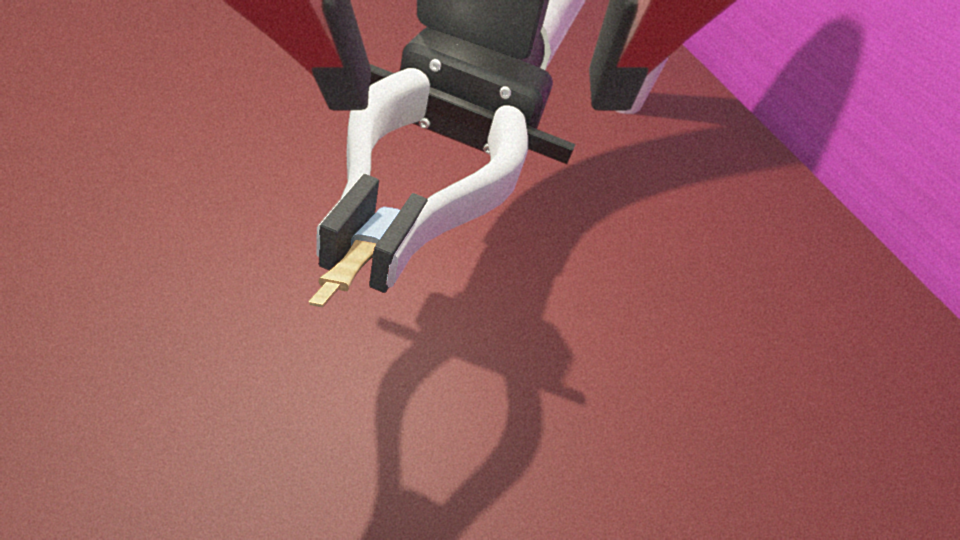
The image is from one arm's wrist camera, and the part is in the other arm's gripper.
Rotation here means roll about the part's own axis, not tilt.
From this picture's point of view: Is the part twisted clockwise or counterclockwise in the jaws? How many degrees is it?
Counterclockwise, 14°
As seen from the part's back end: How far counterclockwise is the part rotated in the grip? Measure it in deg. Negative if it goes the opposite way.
-14
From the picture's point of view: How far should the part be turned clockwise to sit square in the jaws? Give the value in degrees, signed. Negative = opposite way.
14
